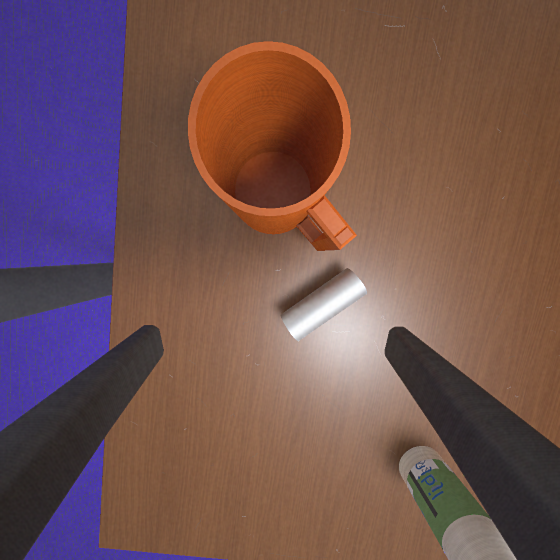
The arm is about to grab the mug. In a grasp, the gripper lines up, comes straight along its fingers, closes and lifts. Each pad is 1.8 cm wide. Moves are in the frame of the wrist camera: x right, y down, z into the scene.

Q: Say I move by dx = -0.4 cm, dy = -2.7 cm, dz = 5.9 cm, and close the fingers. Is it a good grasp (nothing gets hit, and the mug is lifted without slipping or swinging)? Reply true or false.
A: false
